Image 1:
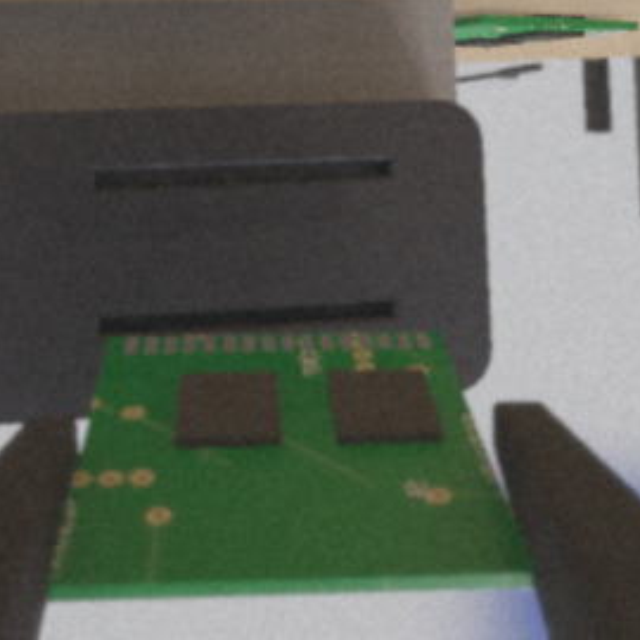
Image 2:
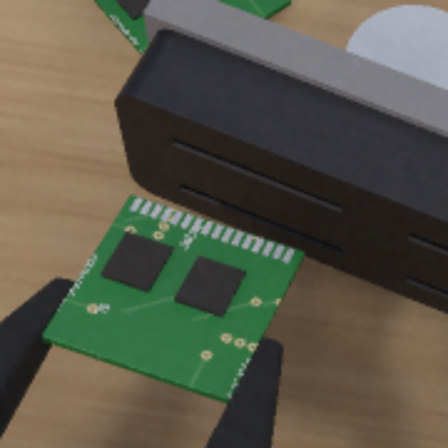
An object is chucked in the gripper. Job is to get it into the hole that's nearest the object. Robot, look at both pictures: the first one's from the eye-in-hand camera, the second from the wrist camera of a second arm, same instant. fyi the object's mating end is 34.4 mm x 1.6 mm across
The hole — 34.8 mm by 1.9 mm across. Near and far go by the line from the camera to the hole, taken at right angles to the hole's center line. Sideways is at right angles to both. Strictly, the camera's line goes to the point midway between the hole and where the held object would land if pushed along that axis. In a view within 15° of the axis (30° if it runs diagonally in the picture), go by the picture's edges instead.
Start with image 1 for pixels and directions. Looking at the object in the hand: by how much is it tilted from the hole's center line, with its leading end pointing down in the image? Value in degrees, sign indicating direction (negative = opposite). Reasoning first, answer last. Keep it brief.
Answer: Leading end at (275, 340)
30 mm back along its center line: (288, 517)
If it were straight, that would be at (319, 413)
The difference has a component of 107.7 px down in the image
At about 13.14 px/mm, that's 107.7 / 13.14 = 8.2 mm
Its tail end leans asin(8.2 / 30) = 16° that way, so its leading end points up in the image
Answer: -16

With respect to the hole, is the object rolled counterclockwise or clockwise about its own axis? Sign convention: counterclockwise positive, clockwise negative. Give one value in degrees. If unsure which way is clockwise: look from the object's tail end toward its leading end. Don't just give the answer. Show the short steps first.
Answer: Across its leading end, its midline runs from (110, 343) to (438, 337)
Matched to the hole, that would run from (110, 345) to (438, 335)
So it's rolled about 1° clockwise
Answer: -1

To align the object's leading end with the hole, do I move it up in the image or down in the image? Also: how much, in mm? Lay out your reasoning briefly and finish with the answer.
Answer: Leading end at (275, 340), hole at (249, 317)
Gap along the axis ≈ 13.0 mm
Pushed straight in, it lands at (262, 319)
Its miss has a component of 1.7 px down in the image
Scale that way ≈ 8.67 px/mm
Offset = 1.7 / 8.67 = 0.2 mm
Answer: Up, 0.2 mm

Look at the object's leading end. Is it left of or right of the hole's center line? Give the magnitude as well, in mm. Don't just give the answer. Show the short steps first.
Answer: Leading end at (275, 340), hole at (249, 317)
Gap along the axis ≈ 13.0 mm
Pushed straight in, it lands at (262, 319)
Its miss has a component of 13.5 px right
Scale that way ≈ 8.53 px/mm
Offset = 13.5 / 8.53 = 1.6 mm
Answer: Right, 1.6 mm

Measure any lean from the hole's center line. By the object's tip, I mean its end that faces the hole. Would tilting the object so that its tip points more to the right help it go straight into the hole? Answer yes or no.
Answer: no

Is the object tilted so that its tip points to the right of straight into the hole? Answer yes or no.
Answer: yes
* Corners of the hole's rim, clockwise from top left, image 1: (97, 318), (394, 301), (395, 317), (98, 335)
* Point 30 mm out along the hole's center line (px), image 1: (279, 374)
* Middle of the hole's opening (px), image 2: (256, 174)
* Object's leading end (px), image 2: (217, 225)
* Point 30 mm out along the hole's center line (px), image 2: (183, 303)
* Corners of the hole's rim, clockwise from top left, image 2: (172, 138), (339, 205), (340, 210), (173, 144)
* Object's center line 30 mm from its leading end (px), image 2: (153, 338)
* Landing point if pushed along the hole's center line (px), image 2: (248, 170)

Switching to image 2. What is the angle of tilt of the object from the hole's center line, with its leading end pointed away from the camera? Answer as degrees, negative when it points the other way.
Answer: 16

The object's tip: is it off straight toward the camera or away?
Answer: Away, by 16°.
